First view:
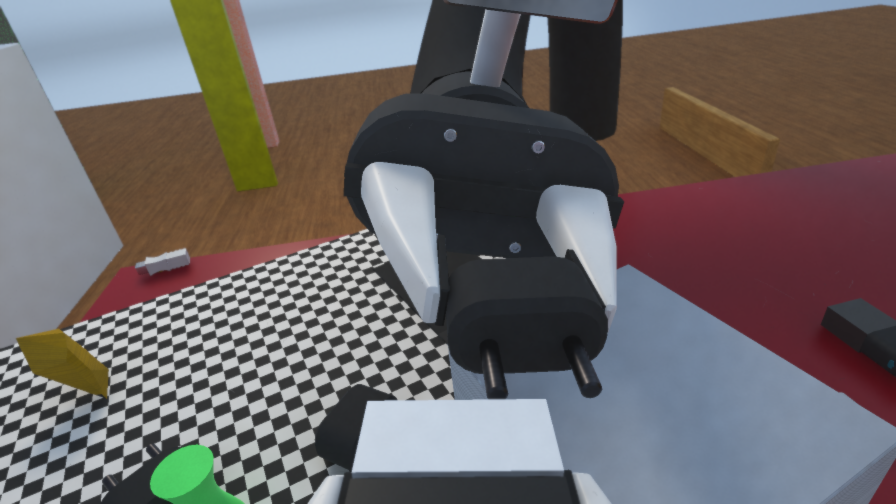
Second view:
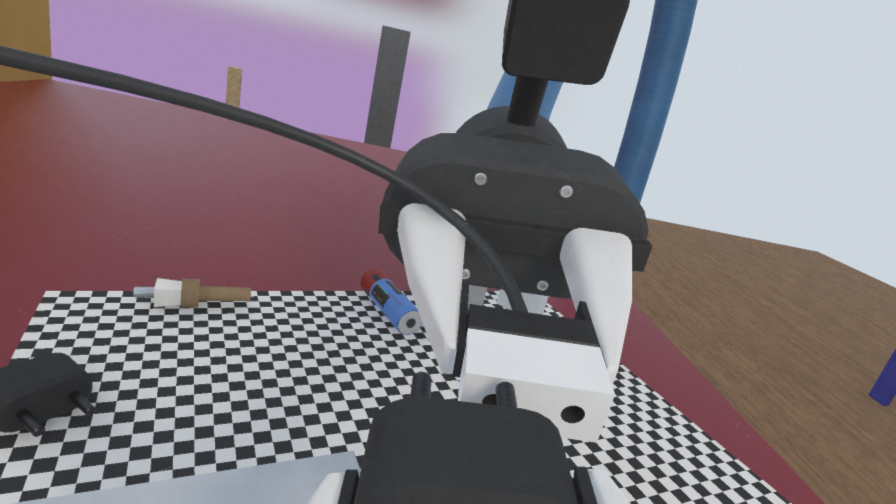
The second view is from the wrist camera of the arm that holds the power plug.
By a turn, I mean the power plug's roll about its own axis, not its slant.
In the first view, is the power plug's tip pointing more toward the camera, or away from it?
toward
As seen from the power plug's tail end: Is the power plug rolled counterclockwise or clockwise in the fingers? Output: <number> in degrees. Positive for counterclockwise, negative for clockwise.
-10
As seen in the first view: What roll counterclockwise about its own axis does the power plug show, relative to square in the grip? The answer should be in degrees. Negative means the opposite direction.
10
